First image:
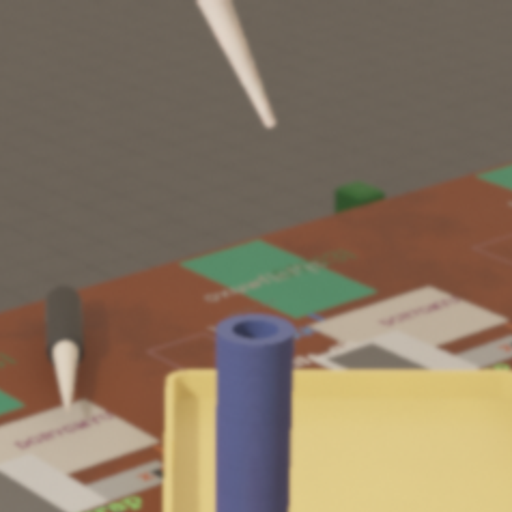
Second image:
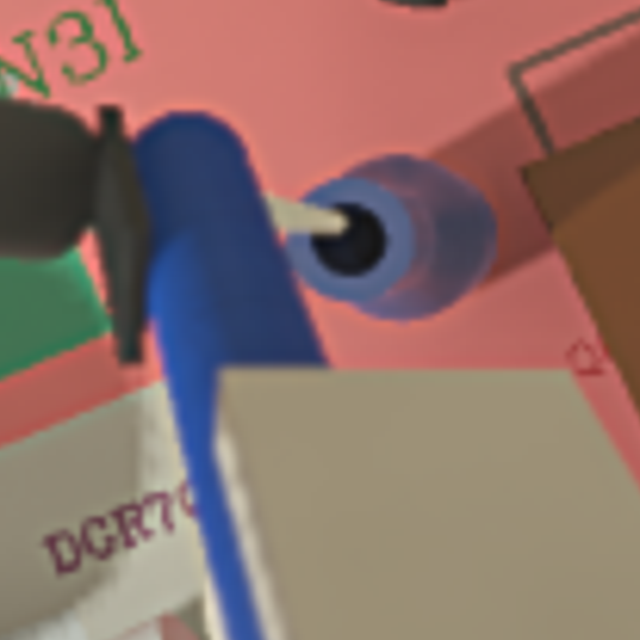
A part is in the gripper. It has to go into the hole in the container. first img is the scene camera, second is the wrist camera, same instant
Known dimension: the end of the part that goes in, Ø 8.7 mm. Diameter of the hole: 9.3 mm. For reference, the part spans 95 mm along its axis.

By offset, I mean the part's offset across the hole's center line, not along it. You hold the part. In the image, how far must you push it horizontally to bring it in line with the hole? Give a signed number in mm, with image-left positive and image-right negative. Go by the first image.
+2.3 mm
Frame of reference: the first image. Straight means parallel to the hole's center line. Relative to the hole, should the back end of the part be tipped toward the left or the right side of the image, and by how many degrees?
Toward the right side, 25 degrees
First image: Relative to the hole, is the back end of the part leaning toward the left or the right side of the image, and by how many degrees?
Toward the left side, 25 degrees
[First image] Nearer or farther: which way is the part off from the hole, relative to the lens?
Farther
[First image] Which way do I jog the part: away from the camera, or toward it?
toward
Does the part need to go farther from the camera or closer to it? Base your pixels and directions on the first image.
Closer to the camera, by 2.6 mm.
